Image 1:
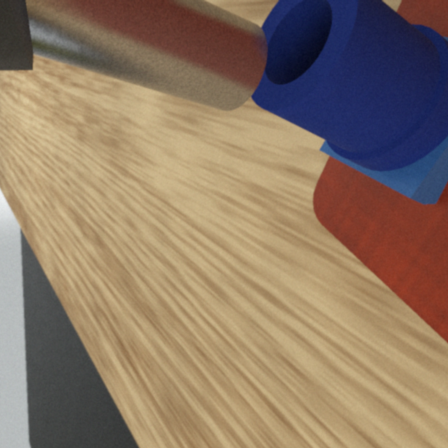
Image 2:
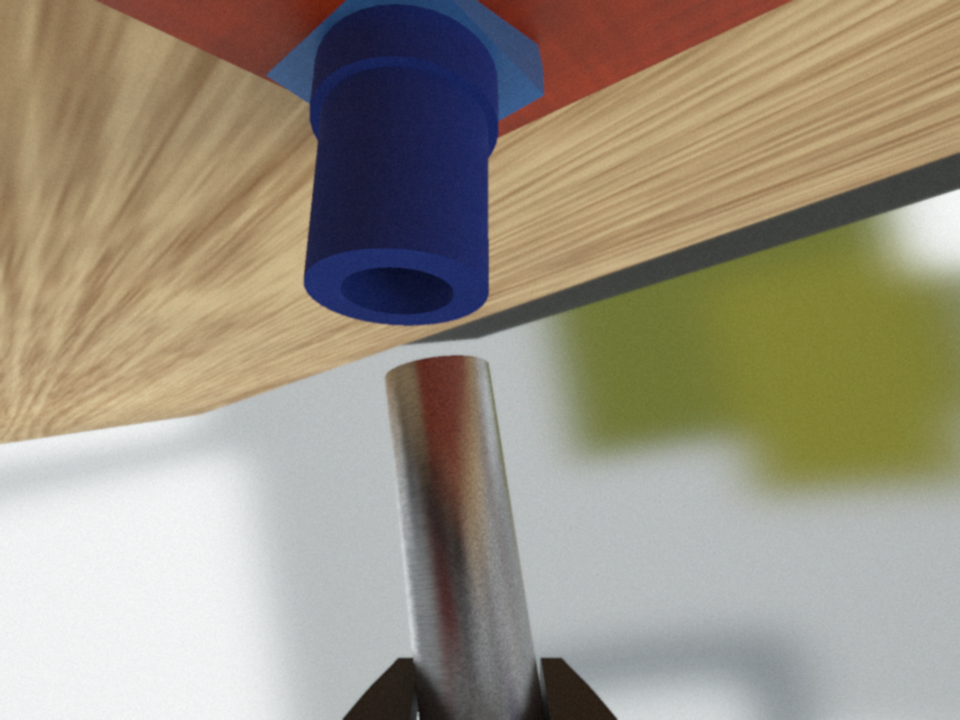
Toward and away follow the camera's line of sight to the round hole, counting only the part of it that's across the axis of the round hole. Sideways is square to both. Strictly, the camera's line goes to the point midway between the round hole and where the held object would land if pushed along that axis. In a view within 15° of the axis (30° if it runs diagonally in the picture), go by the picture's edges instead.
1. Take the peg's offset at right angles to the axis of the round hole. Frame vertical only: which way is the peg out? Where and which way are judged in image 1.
Toward the bottom

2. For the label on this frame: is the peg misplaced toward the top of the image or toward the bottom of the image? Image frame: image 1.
Bottom

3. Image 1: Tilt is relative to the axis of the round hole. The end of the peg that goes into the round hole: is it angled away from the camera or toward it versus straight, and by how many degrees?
Away from the camera, 7°

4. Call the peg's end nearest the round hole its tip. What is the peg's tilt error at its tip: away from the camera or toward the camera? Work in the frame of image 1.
The tip is off by 7° away from the camera.

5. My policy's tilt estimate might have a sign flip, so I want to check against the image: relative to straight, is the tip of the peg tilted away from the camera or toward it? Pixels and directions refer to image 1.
The tip is tilted away from the camera.

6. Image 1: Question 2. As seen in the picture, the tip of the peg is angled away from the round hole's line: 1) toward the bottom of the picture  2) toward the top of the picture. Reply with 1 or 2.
2

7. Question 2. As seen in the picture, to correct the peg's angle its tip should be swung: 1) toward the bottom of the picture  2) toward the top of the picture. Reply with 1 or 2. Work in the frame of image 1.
1
